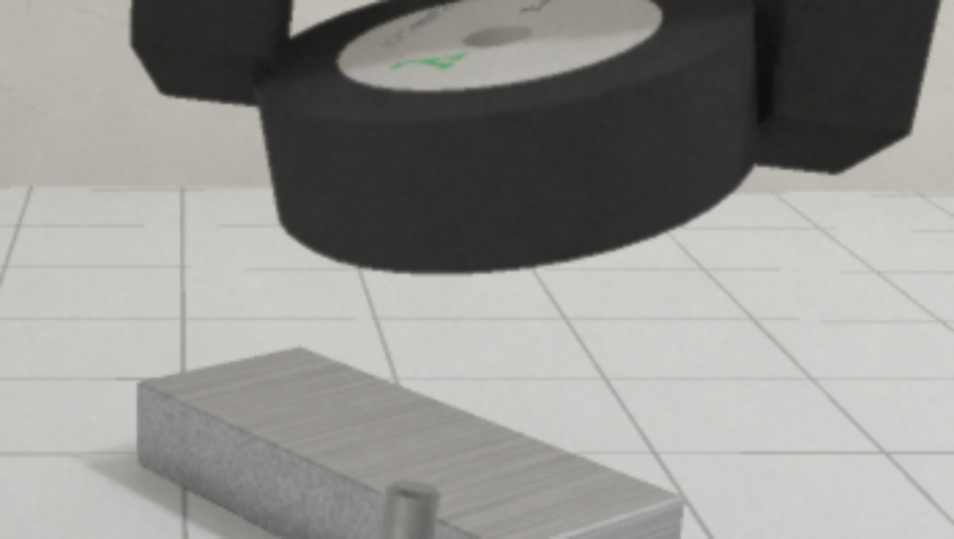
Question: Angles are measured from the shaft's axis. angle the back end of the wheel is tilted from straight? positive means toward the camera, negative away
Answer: +16°
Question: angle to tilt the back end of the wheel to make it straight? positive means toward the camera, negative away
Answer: -16°
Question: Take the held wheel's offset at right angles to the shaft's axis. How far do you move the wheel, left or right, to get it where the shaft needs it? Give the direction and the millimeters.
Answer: 4.4 mm left
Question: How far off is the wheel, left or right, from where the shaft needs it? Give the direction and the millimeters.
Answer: 4.4 mm right
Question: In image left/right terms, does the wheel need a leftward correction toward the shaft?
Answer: Yes
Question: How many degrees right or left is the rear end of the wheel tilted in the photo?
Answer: 14° left.
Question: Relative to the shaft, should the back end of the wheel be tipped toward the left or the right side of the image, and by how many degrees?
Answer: Toward the right side, 14 degrees
